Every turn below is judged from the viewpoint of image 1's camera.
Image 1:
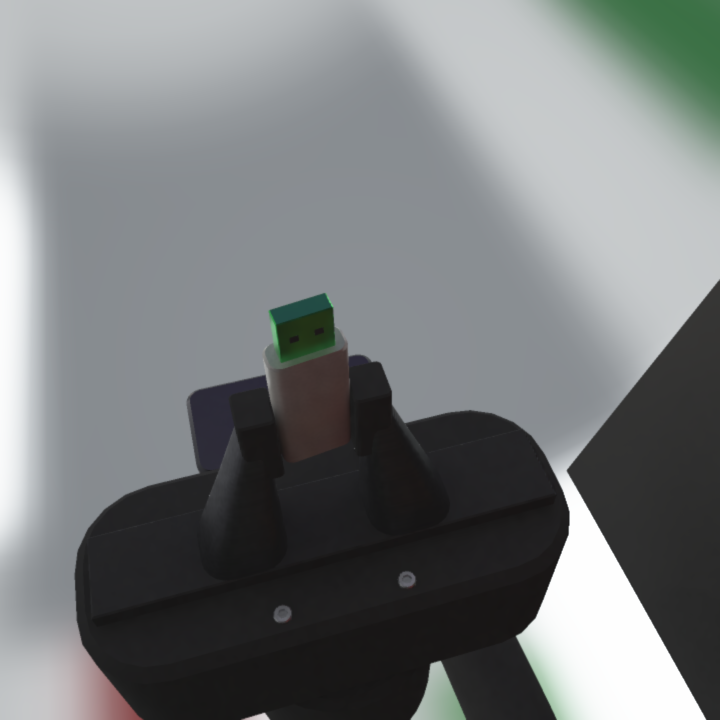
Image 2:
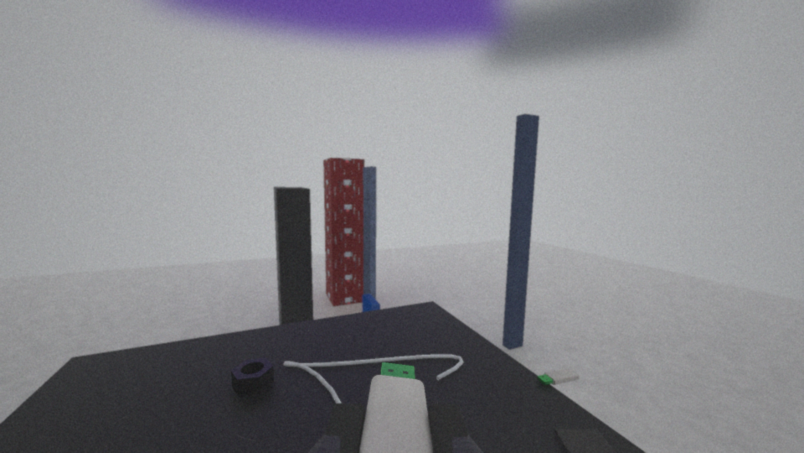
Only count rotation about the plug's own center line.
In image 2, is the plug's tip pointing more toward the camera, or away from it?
Away

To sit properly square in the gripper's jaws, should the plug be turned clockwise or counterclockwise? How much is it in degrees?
7° clockwise

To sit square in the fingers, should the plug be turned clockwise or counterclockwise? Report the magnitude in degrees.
7° clockwise
